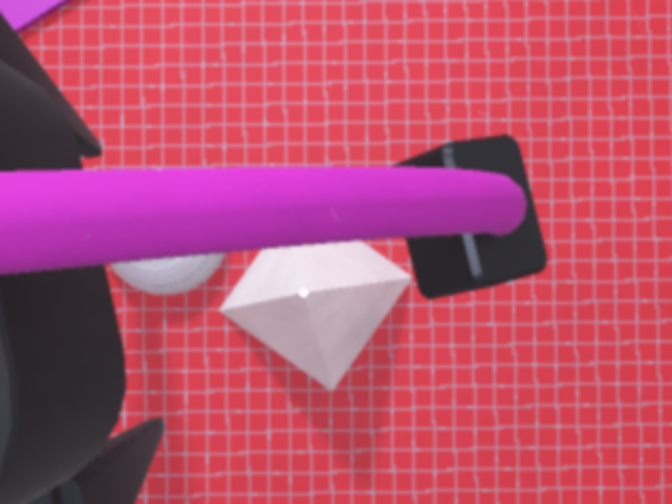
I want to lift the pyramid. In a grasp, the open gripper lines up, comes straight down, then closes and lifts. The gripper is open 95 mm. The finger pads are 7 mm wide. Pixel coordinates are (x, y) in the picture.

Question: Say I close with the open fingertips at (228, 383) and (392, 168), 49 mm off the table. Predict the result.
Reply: It's held firmly, and lifts cleanly.
